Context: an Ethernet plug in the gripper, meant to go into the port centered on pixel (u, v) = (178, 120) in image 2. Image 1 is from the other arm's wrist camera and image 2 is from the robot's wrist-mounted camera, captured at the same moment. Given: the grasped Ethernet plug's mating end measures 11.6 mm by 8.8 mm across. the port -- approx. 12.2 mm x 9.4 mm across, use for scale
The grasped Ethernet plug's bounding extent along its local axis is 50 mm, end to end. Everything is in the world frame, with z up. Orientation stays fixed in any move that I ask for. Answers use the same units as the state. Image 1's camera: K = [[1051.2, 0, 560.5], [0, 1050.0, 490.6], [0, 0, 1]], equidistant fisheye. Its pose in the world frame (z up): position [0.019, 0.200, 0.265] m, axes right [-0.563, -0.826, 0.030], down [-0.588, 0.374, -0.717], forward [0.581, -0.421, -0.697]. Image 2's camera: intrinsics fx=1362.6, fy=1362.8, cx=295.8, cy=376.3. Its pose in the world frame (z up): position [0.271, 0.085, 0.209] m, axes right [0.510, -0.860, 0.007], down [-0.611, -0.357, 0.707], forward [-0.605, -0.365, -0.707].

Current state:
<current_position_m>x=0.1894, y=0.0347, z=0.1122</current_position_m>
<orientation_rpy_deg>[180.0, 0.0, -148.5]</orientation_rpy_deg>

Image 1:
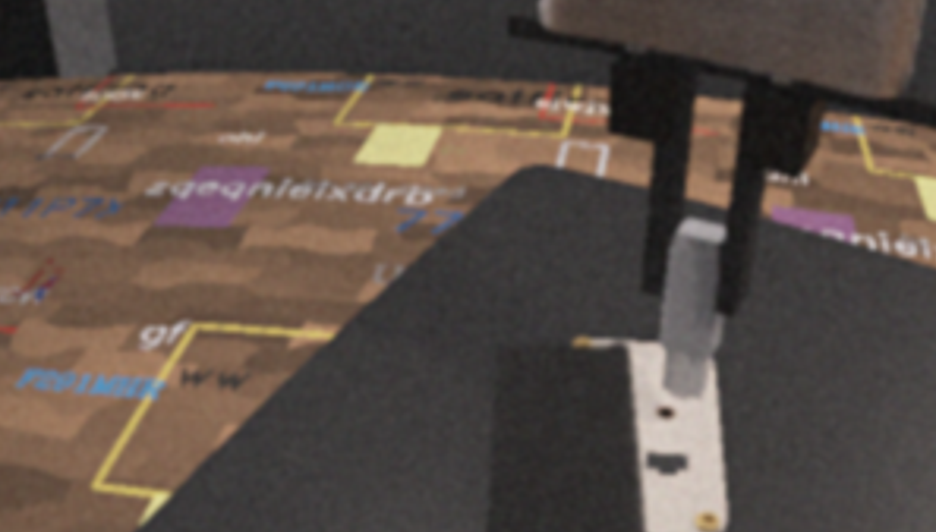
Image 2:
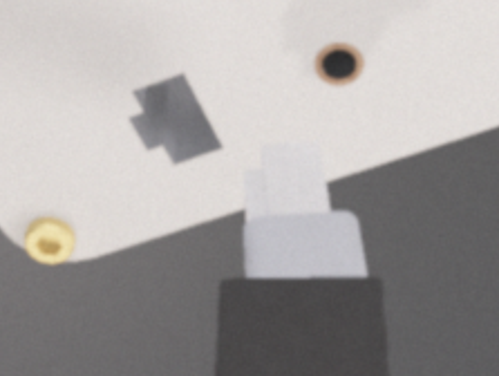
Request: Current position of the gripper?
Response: x=0.1894, y=0.0347, z=0.1122

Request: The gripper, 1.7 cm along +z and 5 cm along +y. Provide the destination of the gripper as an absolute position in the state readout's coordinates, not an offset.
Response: x=0.1894, y=0.0847, z=0.1292
